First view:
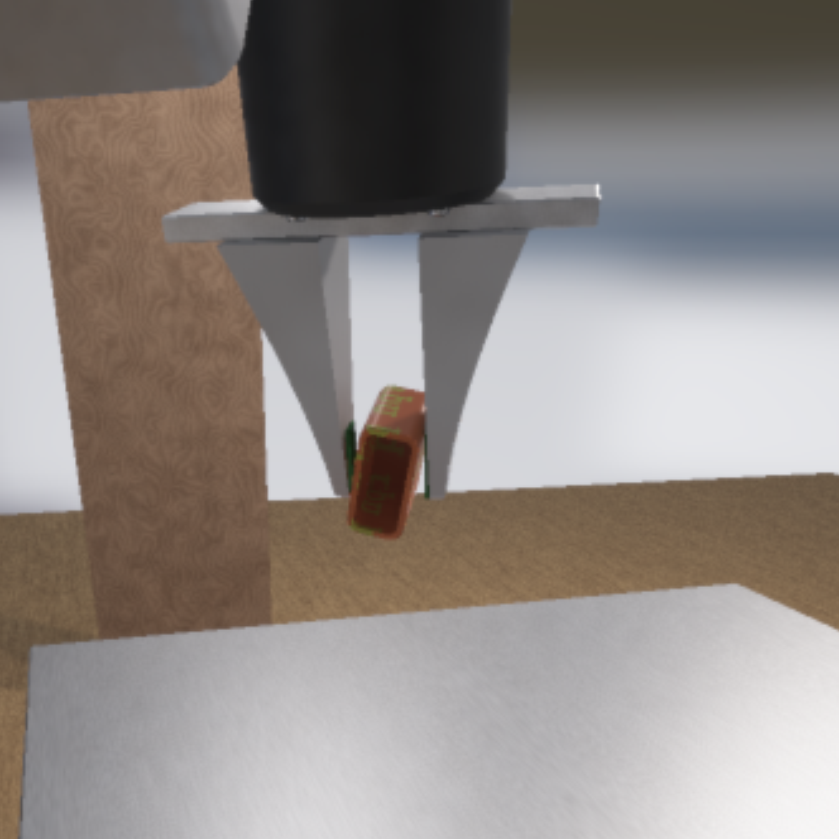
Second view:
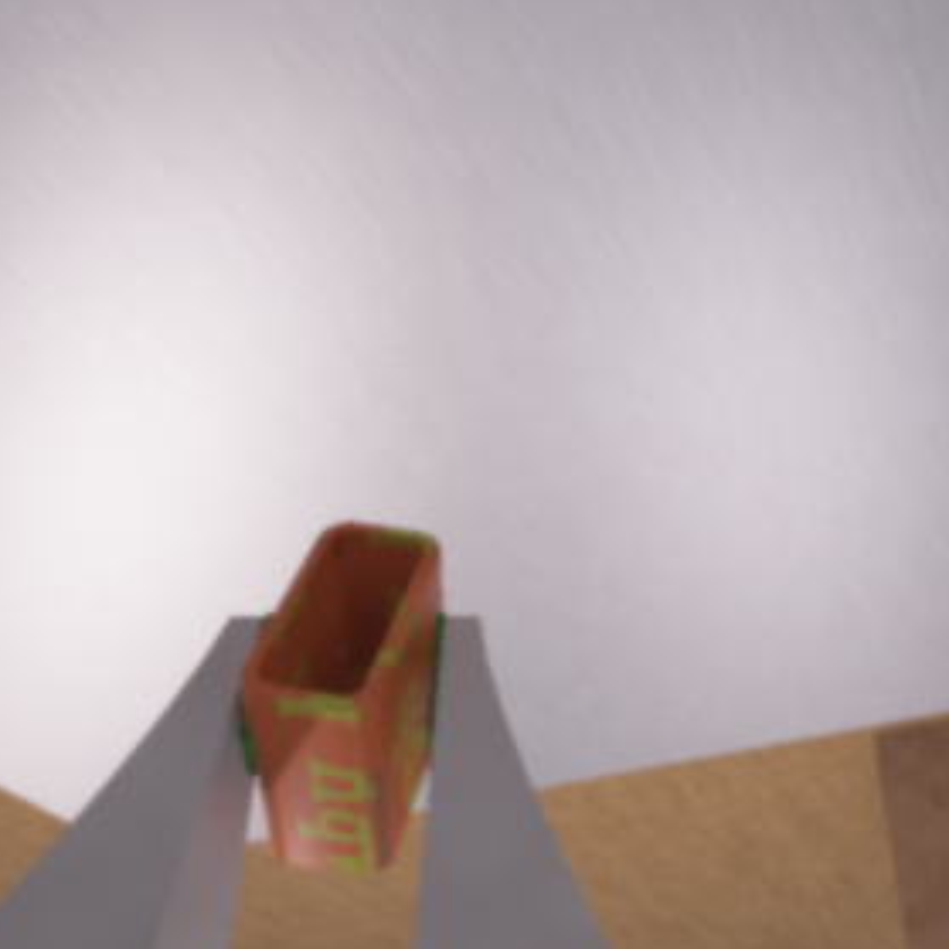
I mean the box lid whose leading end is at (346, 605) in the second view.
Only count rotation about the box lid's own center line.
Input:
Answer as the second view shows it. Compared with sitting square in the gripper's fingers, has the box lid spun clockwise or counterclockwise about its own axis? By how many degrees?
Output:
13 deg clockwise
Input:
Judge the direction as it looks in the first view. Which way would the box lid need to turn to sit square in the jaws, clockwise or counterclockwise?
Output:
Counterclockwise
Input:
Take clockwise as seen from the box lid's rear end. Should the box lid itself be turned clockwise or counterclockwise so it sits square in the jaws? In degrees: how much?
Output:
13 deg clockwise
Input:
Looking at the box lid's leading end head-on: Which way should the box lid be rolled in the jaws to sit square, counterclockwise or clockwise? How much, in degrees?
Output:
13 deg counterclockwise
